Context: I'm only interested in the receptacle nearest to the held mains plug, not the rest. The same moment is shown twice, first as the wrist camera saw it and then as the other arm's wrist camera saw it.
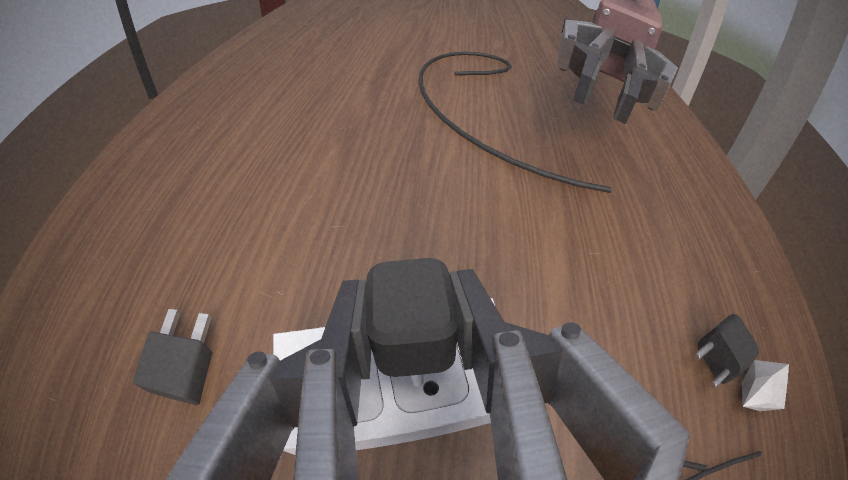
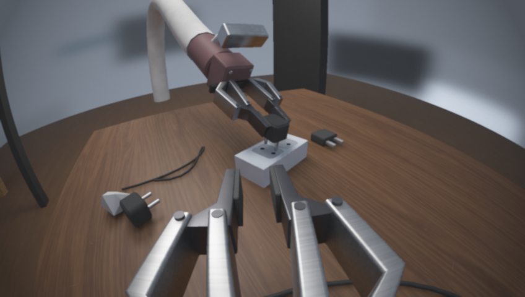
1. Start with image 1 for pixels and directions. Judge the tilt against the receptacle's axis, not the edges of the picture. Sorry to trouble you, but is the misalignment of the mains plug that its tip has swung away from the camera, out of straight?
No

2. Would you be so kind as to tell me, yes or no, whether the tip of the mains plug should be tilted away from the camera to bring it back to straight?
Yes

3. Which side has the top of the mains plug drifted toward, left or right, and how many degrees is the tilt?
Left, 4°

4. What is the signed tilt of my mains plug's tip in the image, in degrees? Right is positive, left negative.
4°

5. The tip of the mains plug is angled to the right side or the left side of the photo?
It is angled to the right side.

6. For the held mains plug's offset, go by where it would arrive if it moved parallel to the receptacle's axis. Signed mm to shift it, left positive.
-4 mm

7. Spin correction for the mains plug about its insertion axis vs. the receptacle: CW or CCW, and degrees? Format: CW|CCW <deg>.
CCW 7

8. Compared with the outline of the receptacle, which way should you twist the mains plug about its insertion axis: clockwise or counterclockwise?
Twist it counterclockwise.

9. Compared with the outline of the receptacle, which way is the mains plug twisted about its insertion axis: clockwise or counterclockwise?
It's twisted clockwise.
